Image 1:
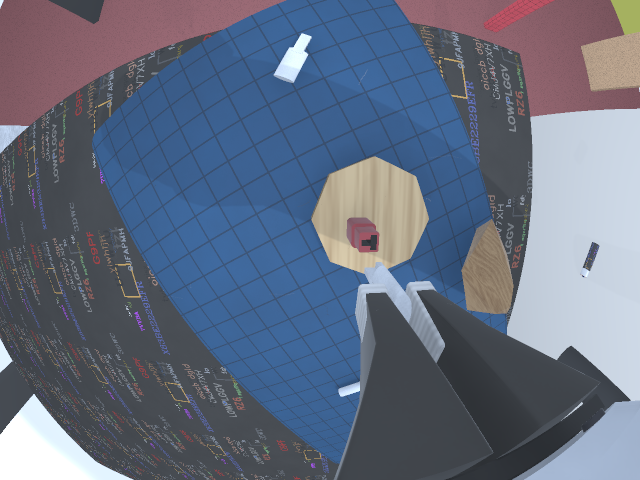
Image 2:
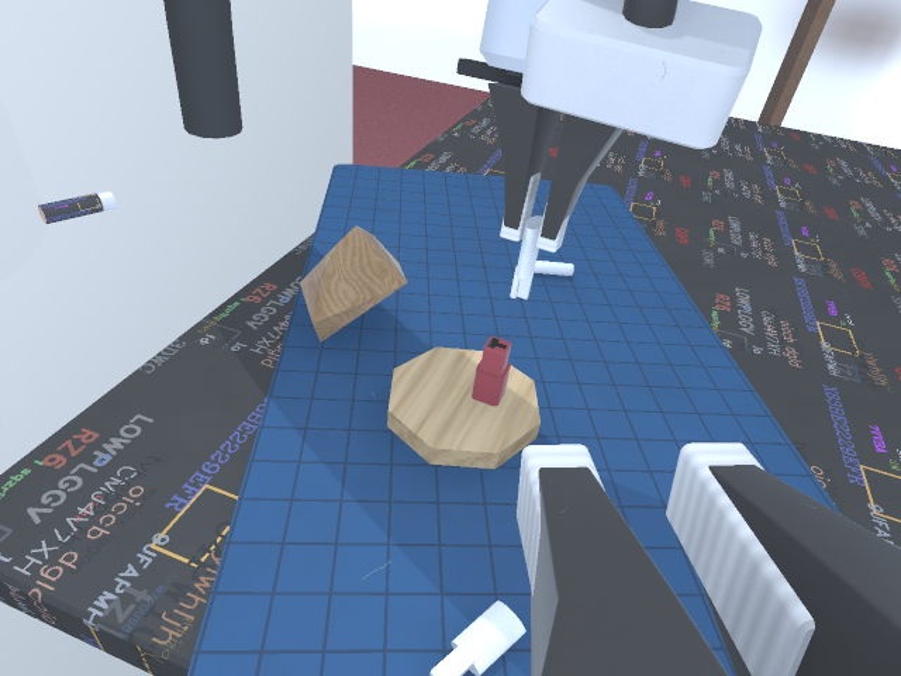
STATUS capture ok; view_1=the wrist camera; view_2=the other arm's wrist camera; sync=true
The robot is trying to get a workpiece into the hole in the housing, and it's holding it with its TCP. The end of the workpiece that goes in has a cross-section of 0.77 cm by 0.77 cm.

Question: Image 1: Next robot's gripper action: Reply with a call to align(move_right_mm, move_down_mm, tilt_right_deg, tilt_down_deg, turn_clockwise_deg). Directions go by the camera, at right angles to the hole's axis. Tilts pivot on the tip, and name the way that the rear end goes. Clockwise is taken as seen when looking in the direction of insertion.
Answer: align(5.1, -4.3, 0, 0, -1)
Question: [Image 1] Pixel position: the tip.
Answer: [372, 269]
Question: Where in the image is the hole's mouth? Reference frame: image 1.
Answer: [369, 242]
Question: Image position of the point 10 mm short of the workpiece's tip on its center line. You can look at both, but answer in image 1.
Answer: [377, 278]
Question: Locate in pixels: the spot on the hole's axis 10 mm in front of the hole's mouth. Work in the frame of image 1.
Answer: [373, 248]
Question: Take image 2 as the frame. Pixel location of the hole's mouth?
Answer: [497, 344]
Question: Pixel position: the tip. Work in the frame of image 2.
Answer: [520, 296]
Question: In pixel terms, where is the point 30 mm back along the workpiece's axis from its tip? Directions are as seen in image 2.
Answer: [531, 240]
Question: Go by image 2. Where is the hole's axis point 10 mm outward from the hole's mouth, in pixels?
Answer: [501, 328]
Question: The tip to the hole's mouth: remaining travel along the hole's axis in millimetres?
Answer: 29.0 mm
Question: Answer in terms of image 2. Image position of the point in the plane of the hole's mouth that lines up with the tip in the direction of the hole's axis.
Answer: [510, 343]
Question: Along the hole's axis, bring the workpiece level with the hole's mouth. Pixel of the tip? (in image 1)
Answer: [360, 250]
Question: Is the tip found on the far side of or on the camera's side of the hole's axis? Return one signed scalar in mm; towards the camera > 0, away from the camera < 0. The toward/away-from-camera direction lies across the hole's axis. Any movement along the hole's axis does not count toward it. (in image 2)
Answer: -3.0
